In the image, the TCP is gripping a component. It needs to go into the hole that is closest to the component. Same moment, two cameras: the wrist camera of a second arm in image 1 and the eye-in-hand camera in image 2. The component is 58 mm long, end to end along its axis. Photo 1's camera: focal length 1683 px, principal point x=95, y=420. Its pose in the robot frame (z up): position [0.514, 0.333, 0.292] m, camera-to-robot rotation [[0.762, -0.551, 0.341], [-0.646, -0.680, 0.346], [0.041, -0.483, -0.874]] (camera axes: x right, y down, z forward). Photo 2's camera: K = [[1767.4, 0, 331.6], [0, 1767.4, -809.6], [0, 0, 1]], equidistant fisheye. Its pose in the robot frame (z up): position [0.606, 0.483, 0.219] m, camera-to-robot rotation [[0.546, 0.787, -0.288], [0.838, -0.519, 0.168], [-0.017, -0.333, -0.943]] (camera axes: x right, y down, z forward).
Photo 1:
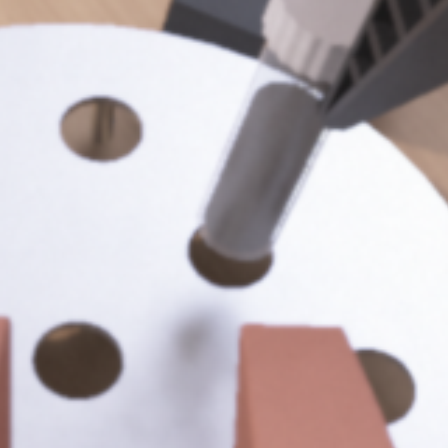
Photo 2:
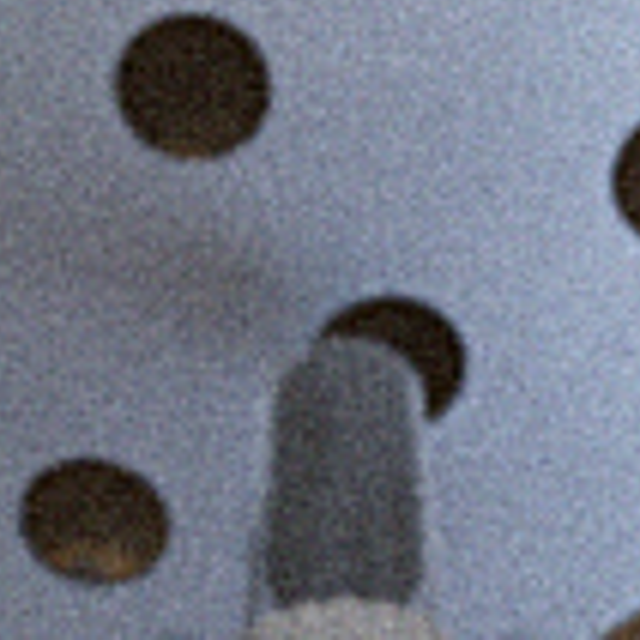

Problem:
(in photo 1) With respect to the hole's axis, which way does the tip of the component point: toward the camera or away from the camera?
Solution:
toward

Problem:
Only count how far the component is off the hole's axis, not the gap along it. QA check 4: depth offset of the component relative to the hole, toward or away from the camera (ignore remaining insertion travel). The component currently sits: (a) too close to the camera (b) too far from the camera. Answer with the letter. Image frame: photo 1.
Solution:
a

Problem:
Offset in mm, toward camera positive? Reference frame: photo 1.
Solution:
5.1 mm
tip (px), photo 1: x=236, y=228
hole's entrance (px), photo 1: x=230, y=252
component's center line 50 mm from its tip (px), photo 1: x=322, y=37
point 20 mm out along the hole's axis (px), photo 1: x=243, y=189
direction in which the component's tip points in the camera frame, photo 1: [-0.20, 0.51, 0.84]
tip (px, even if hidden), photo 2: x=341, y=397
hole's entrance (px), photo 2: x=388, y=366
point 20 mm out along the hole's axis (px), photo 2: x=391, y=427
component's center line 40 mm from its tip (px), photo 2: x=343, y=620
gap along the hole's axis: 14.9 mm
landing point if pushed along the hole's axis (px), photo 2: x=343, y=353
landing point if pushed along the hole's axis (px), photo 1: x=227, y=274
